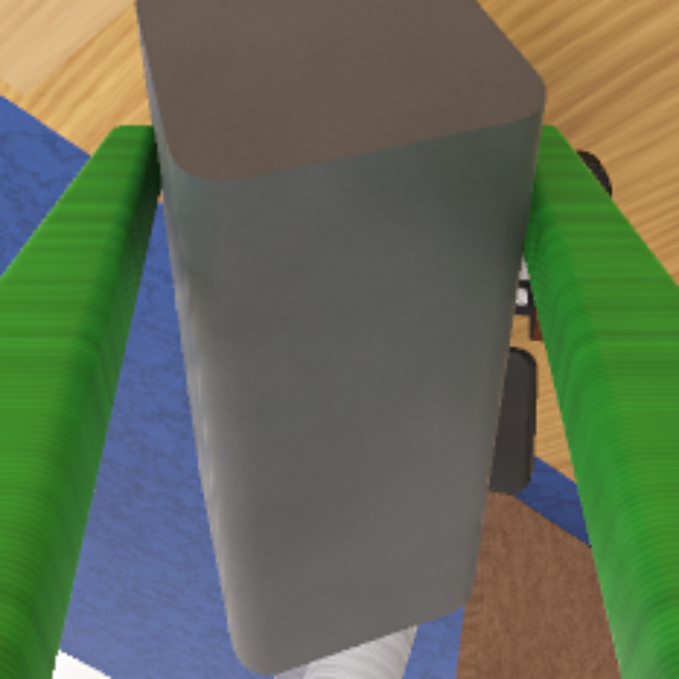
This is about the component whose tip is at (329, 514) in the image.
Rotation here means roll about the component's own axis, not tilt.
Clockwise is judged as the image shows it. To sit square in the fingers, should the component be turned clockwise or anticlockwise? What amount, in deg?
17° clockwise

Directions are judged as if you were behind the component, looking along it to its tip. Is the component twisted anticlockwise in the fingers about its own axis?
yes

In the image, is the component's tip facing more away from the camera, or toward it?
away

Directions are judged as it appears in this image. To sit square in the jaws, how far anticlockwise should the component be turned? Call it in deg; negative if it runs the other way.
-17

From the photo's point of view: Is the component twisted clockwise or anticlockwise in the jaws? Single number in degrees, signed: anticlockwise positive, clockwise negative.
17
